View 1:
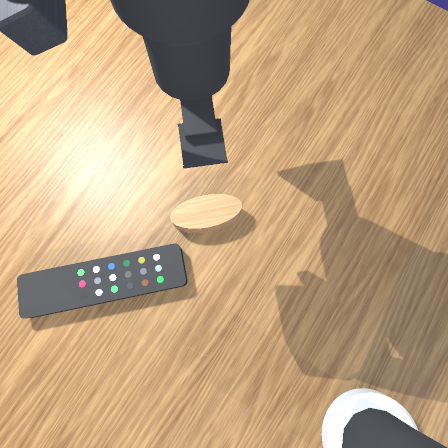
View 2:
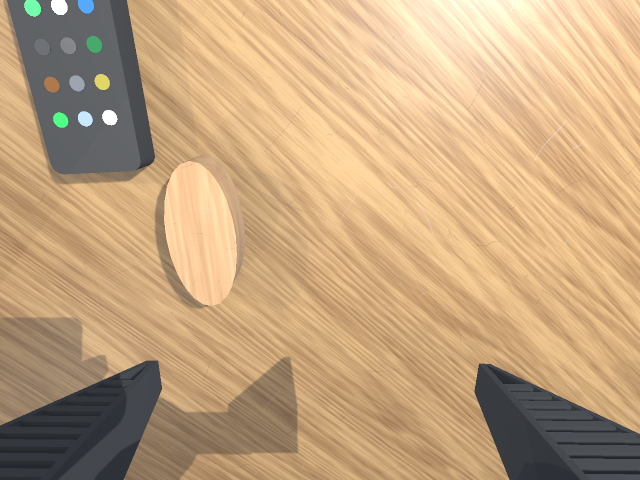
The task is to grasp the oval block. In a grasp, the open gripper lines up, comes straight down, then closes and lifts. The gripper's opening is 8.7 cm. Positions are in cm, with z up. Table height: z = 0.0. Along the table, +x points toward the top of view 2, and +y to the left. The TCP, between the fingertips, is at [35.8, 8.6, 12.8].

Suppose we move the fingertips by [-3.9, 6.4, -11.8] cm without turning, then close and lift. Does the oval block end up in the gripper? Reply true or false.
false
